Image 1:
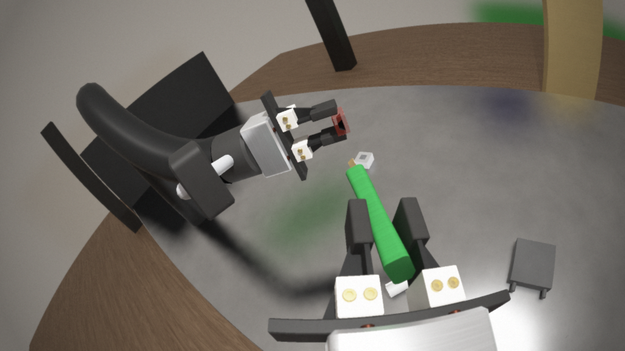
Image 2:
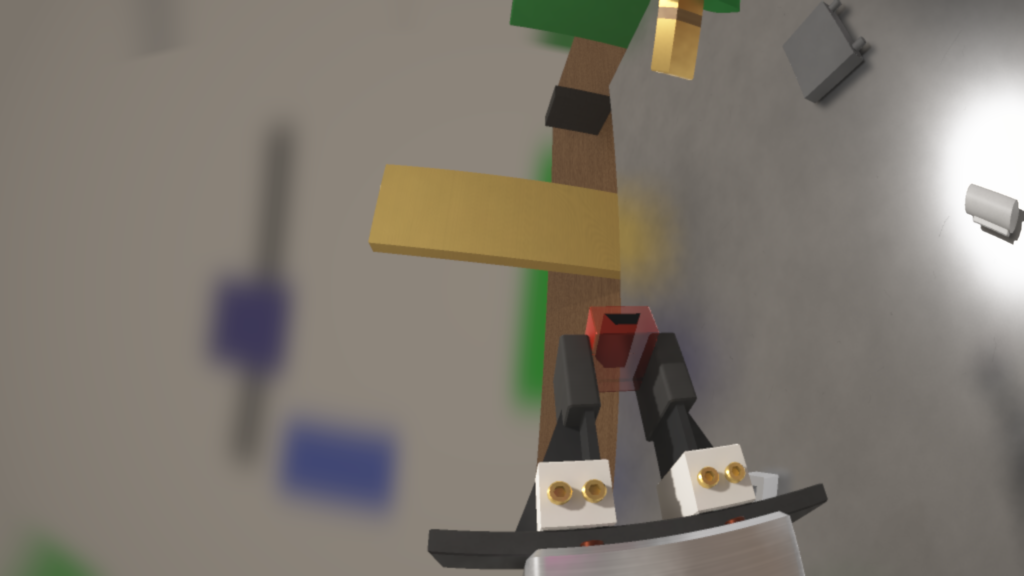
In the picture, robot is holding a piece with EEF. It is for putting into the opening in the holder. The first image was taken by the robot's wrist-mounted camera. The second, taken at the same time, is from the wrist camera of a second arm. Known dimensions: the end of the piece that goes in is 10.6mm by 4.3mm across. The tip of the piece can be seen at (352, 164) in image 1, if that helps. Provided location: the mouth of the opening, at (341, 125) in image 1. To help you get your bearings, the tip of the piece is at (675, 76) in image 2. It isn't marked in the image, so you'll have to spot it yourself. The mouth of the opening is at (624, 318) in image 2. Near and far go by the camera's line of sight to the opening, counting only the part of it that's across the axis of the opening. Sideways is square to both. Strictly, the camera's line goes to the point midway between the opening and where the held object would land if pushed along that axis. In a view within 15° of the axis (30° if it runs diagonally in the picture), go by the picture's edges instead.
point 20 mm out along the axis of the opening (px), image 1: (343, 134)
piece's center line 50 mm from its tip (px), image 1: (376, 214)
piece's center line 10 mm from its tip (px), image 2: (682, 33)
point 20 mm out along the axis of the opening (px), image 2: (637, 262)
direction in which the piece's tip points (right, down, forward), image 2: [-0.09, 0.85, 0.51]
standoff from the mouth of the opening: 69 mm
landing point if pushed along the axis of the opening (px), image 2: (630, 318)
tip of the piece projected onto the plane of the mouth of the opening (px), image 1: (341, 127)
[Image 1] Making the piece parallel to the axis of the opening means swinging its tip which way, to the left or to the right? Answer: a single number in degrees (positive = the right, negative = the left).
6
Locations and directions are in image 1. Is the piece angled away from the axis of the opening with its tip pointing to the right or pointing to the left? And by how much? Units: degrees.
left, 6°
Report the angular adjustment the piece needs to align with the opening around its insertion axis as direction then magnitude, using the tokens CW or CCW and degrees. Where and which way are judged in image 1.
CW 8
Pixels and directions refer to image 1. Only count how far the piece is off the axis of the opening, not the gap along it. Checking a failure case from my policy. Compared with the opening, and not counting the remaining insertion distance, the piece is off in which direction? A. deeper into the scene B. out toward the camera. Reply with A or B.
A
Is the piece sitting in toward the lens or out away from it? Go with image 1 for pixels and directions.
out
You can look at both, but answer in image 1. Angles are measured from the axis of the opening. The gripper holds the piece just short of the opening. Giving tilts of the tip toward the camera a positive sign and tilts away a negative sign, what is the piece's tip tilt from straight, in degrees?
+5°
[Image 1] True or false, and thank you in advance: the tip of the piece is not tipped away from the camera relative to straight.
True
